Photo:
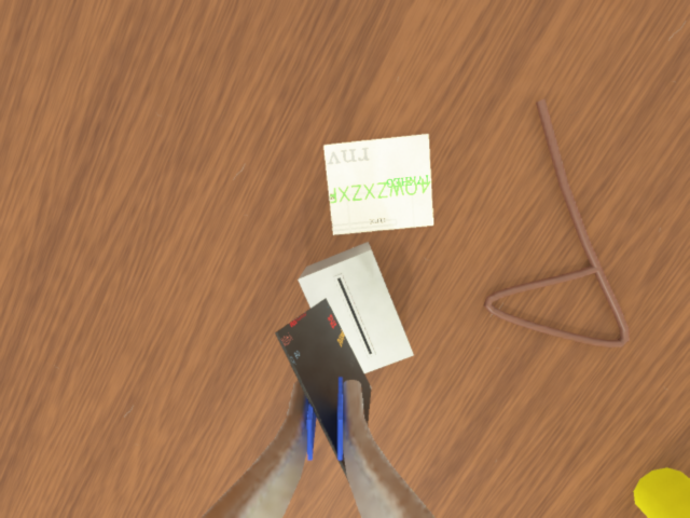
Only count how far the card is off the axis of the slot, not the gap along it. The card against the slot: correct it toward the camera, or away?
toward the camera

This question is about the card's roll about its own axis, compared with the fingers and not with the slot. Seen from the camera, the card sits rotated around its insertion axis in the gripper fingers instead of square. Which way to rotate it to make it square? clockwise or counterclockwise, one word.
clockwise

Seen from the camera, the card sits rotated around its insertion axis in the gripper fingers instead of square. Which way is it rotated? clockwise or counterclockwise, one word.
counterclockwise

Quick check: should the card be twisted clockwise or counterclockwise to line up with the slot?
clockwise

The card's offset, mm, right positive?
-4.2 mm

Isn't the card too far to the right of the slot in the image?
No

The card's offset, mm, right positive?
-4.2 mm

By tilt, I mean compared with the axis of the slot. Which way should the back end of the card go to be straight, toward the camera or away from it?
Away from the camera, by 10°.

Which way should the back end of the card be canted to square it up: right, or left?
It should be canted right.

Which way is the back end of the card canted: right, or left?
It's canted left.
